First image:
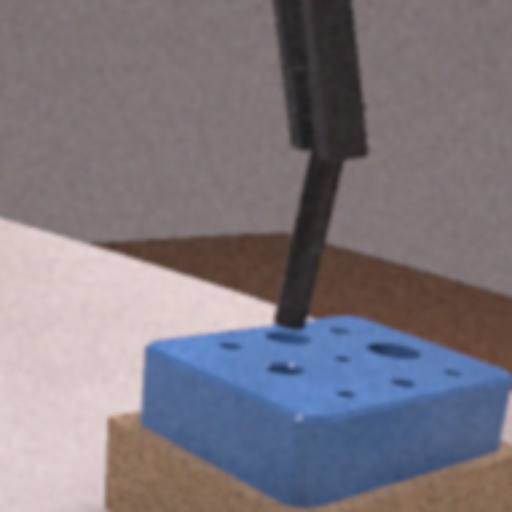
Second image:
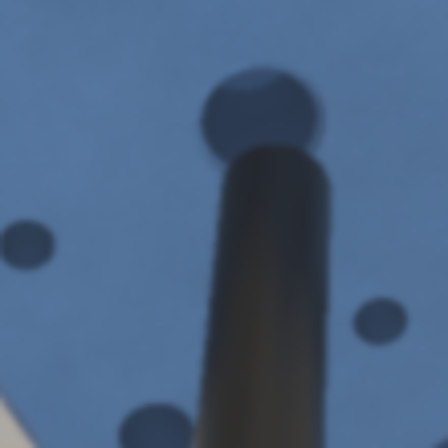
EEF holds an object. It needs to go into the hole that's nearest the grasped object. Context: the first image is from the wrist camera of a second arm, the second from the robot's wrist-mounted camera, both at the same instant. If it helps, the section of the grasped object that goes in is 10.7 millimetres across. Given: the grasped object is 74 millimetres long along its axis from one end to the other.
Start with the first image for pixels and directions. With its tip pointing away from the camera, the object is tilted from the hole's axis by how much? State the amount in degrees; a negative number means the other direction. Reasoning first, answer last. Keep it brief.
If it were straight, the object would be seen about 76° from end-on
It's seen about 70° from end-on
Its rear end leans 76 - 70 = 6° closer to the camera, so its tip points farther from the camera
Final answer: 6
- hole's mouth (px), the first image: (284, 368)
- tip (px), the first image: (289, 323)
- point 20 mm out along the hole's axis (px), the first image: (291, 308)
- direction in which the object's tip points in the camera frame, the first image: [-0.18, 0.84, 0.51]
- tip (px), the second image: (276, 191)
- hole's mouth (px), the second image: (259, 123)
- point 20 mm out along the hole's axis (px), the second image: (278, 218)
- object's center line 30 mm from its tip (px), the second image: (263, 382)
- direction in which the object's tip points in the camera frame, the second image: [0.02, -0.49, 0.87]
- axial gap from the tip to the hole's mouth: 14.8 mm
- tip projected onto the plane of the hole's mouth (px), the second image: (262, 123)
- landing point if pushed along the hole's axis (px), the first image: (284, 368)
